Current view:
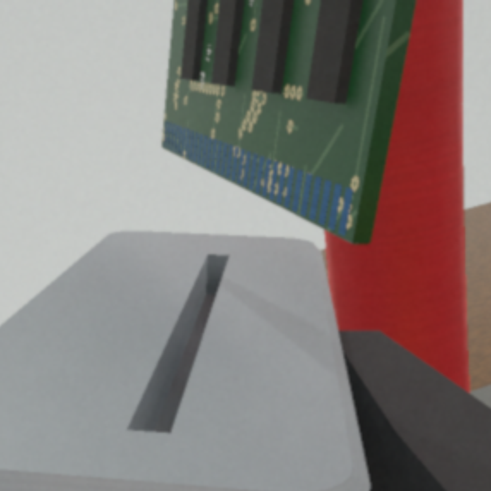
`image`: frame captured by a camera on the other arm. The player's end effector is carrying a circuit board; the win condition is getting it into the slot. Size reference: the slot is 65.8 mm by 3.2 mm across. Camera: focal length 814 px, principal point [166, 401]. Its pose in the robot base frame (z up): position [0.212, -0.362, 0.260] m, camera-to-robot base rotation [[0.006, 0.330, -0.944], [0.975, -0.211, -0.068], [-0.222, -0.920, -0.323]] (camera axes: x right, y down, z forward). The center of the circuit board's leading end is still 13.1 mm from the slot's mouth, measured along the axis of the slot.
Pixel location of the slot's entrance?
[195, 312]
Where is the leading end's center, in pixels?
[233, 182]
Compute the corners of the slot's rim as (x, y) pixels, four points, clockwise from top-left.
[207, 254], [229, 255], [170, 433], [126, 429]
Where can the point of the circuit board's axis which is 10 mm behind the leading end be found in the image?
[244, 87]
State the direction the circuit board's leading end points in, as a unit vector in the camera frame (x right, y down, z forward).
[-0.09, 0.92, 0.38]
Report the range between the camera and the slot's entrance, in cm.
9.0 cm
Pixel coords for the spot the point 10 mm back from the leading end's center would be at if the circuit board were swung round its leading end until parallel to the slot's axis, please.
[238, 87]
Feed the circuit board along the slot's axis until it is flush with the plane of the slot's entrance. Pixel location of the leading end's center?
[227, 294]
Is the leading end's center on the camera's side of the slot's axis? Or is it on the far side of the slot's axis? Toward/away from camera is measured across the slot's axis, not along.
Far side
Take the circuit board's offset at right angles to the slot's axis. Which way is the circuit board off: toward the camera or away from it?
Away from the camera, 9 mm.
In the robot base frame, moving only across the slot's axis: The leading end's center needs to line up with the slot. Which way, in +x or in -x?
+x
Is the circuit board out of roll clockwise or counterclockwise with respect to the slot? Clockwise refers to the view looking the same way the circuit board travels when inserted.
Counterclockwise
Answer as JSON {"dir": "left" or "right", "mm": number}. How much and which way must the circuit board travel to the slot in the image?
{"dir": "left", "mm": 4}
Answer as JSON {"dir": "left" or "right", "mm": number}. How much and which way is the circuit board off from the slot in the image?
{"dir": "right", "mm": 4}
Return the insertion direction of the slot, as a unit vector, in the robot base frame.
[-0.04, -0.24, -0.97]
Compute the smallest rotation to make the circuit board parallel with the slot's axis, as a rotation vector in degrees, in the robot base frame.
[4, -1, 0]
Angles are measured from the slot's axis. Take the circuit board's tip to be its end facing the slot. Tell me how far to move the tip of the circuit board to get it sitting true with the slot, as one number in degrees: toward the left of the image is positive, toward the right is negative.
-4°
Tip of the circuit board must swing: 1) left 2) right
2
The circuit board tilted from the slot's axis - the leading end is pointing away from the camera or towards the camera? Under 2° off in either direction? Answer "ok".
ok
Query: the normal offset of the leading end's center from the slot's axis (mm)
9
